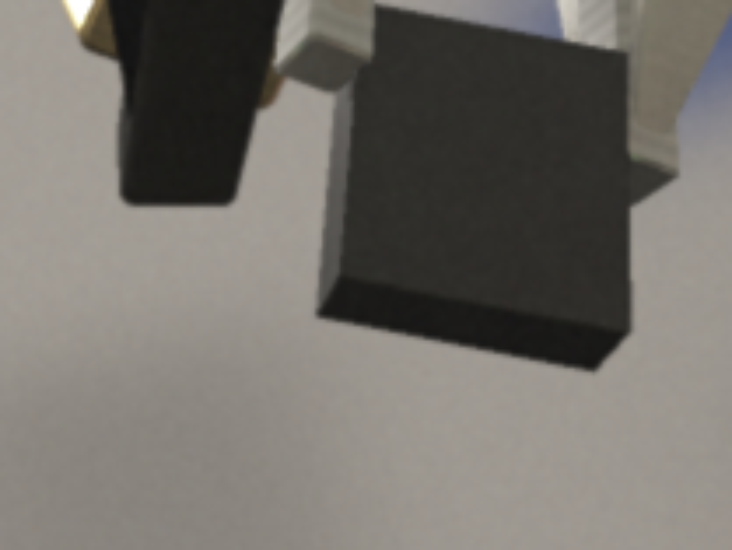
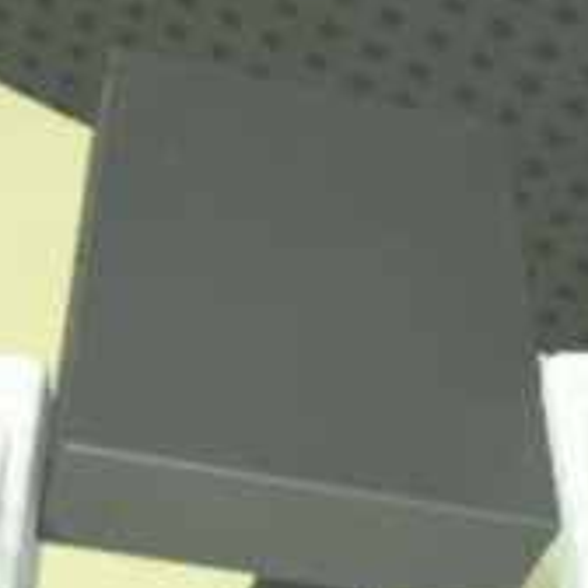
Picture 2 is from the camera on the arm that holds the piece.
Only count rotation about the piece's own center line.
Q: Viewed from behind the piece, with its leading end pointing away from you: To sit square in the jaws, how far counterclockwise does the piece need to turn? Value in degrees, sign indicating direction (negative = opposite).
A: 16
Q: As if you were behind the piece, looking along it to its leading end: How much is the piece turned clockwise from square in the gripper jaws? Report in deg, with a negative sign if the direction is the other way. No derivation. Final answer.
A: 16
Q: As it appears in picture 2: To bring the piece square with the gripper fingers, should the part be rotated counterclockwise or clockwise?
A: Counterclockwise
